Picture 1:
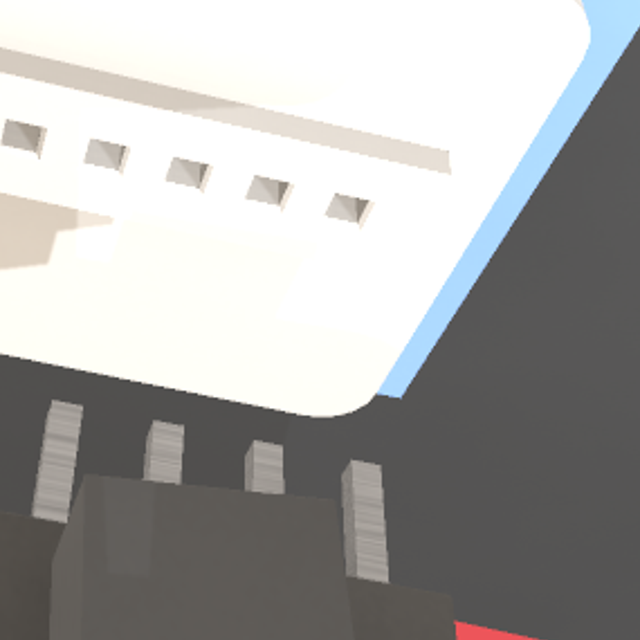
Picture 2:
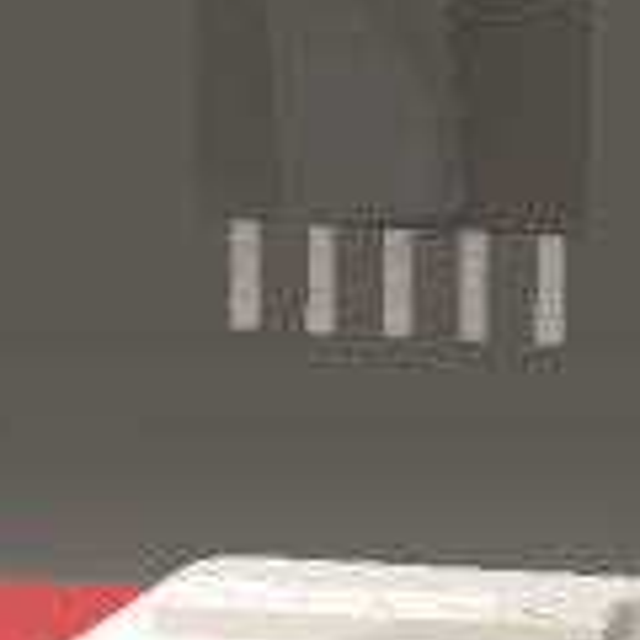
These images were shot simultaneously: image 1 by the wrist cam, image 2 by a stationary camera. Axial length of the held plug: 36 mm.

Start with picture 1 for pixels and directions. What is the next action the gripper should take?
It's lined up and straight, so push it straight in.
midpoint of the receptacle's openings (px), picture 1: (185, 176)
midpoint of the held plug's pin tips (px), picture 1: (165, 431)
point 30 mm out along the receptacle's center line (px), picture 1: (164, 453)
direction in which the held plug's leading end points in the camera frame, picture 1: [0.06, -0.65, 0.75]
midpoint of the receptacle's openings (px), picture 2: (394, 602)
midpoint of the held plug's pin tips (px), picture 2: (397, 334)
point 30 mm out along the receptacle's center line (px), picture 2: (397, 315)
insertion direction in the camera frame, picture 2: [-0.03, 0.98, 0.19]
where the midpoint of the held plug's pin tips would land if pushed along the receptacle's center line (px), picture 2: (394, 602)
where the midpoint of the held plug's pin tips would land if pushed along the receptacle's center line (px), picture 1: (185, 175)
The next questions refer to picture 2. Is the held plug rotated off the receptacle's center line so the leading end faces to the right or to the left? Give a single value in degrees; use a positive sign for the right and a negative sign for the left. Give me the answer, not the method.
0
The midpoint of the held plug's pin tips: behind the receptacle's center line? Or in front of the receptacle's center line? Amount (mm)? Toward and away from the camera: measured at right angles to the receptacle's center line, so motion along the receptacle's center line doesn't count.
0.1 mm in front
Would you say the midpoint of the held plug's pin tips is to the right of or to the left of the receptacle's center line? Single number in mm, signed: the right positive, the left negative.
0.0
